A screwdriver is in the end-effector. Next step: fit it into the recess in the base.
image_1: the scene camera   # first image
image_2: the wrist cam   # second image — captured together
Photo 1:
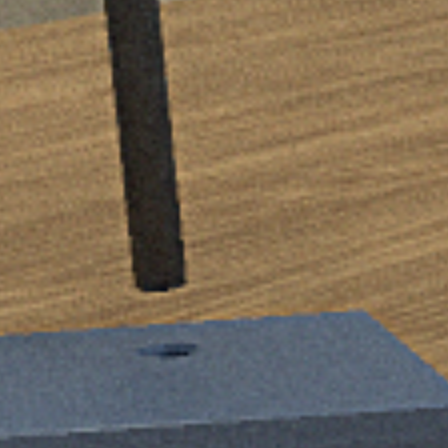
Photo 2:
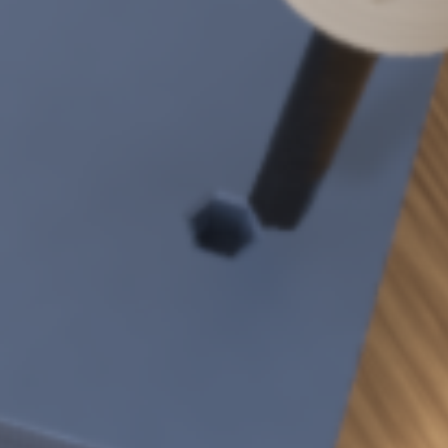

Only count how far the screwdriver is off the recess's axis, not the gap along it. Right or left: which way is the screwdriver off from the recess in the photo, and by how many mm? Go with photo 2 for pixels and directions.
Right, 4 mm
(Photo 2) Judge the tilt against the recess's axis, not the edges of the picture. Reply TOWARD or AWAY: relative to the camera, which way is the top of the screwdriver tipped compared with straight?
AWAY
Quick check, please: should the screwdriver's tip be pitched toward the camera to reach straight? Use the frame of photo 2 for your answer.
No
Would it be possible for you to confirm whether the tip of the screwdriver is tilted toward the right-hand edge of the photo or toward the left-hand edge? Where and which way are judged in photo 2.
It is tilted toward the left-hand edge.
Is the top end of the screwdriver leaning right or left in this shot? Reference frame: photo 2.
Right.
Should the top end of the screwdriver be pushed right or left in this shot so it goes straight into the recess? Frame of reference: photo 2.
Left.
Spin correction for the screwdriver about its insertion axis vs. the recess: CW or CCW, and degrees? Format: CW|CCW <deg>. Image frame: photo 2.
CW 13.1
